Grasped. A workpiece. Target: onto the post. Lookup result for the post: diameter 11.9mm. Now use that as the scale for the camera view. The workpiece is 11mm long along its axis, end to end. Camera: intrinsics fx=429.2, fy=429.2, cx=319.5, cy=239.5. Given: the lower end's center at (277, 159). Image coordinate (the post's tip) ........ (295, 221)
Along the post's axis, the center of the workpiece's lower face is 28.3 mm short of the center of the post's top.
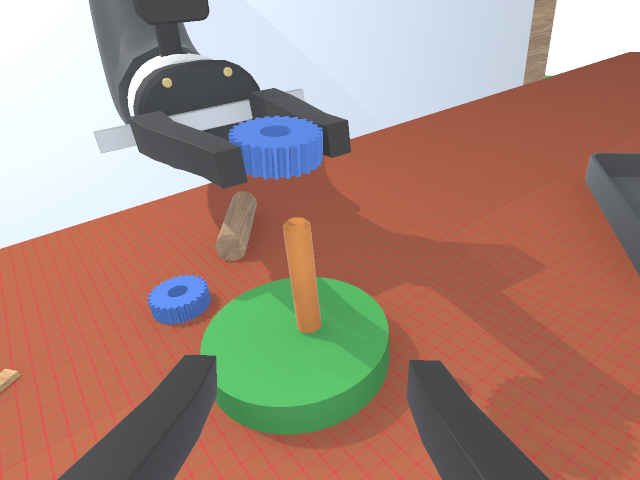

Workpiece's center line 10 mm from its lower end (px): (276, 134)
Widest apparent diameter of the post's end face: 19 px
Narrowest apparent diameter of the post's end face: 8 px
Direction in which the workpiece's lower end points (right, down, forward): [-0.01, 0.83, 0.56]
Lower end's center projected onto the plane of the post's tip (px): (286, 223)

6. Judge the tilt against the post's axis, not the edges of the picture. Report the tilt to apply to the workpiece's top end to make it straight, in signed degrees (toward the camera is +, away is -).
-5.6°

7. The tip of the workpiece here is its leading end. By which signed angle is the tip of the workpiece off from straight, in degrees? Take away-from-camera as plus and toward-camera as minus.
+5.6°

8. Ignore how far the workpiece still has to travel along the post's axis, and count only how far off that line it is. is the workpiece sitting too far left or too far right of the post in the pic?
too far left

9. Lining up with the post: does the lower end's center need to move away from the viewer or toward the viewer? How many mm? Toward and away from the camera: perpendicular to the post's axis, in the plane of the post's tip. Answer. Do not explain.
Away, 0.9 mm
